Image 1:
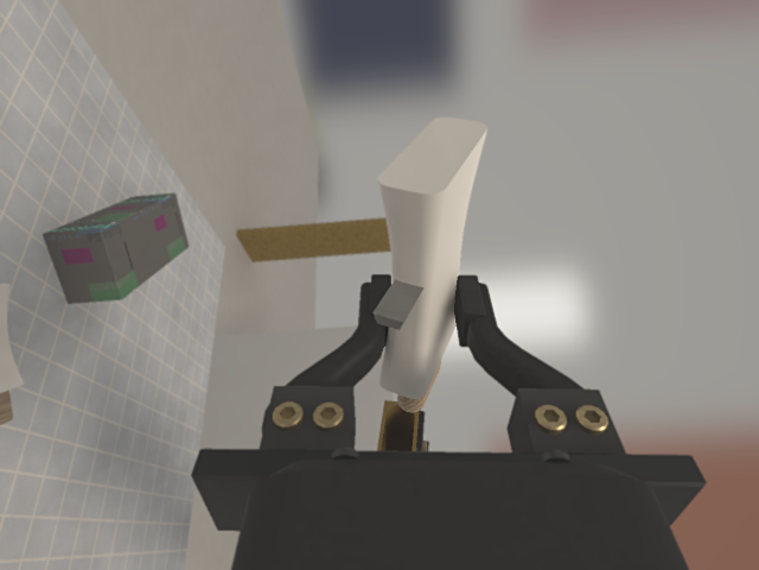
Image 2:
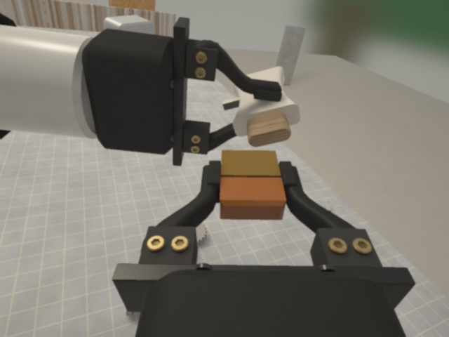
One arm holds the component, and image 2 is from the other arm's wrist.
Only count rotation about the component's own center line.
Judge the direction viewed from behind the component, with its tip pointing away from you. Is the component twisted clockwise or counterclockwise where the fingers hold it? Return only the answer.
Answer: clockwise
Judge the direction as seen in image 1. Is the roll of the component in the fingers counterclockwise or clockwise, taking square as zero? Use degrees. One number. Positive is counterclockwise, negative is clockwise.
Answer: -23
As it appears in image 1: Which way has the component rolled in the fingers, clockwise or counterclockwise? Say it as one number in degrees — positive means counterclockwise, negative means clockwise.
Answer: -23
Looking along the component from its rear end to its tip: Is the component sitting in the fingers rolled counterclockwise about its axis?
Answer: no
